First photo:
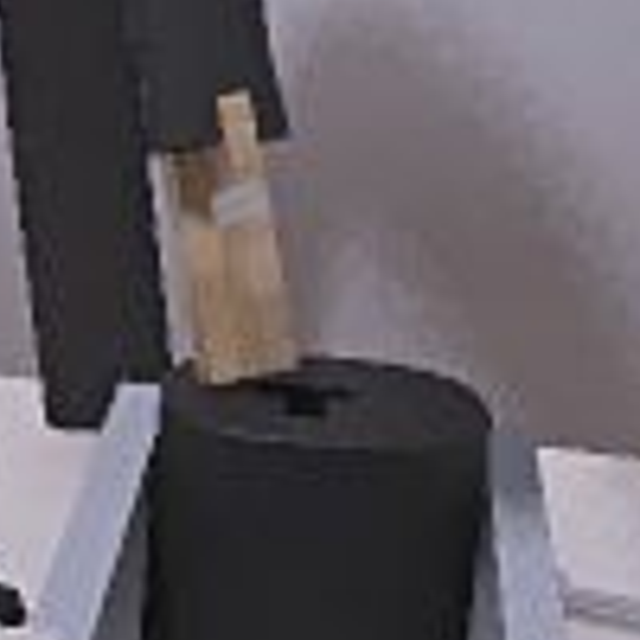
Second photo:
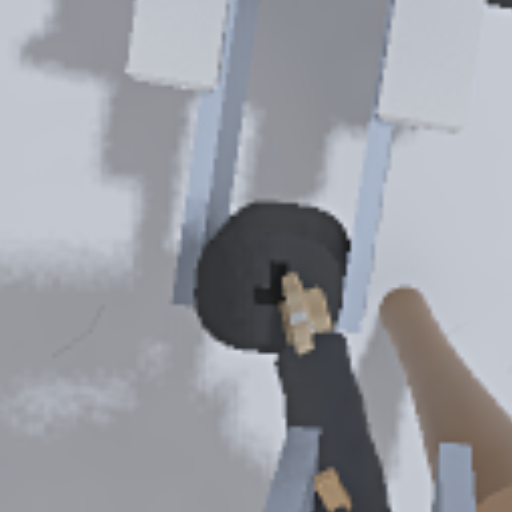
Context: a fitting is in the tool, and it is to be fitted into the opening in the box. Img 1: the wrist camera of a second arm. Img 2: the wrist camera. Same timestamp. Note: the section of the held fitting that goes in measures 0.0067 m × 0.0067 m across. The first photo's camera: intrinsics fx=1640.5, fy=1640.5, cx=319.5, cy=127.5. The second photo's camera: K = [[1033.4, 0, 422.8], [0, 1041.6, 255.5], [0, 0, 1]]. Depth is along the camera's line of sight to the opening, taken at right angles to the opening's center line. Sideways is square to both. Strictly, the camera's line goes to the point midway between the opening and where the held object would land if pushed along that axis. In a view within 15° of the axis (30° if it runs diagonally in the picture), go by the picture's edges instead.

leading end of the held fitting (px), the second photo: [296, 289]
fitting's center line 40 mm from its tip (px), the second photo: [338, 470]
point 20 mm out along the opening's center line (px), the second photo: [257, 327]
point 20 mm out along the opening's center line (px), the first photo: [332, 114]
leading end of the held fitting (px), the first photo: [263, 374]
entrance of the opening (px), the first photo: [305, 400]

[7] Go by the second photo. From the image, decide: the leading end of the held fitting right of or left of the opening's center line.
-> right

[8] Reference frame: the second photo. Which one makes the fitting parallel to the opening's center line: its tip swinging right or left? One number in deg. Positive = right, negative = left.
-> +19

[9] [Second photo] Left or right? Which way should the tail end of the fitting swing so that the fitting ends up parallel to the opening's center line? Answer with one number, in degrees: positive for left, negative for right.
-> +19

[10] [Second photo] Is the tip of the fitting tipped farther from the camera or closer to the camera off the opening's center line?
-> closer
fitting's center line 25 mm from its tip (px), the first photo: [199, 21]
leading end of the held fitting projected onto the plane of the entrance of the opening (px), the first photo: [261, 396]

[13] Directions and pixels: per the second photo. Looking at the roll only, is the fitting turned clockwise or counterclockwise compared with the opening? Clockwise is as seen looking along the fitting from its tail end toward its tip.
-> counterclockwise

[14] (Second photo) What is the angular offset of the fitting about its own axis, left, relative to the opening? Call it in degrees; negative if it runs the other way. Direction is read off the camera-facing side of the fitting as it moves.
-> +28
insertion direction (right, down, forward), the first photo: [-0.09, 0.99, 0.14]
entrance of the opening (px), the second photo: [278, 283]
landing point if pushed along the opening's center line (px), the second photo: [297, 286]
